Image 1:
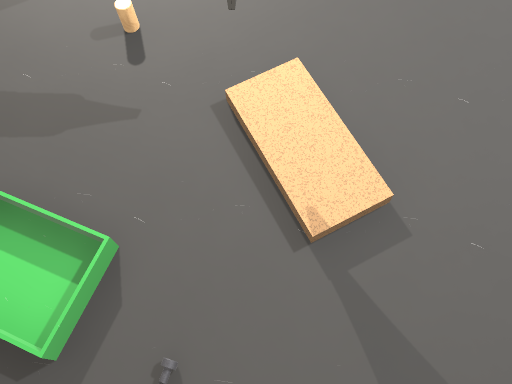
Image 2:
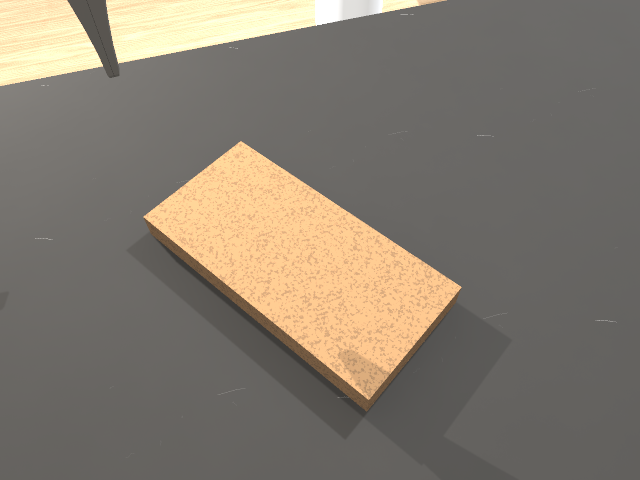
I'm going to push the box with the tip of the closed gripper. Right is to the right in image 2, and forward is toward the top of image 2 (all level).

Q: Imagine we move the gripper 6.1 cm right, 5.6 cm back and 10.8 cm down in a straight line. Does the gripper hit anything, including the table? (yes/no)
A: yes
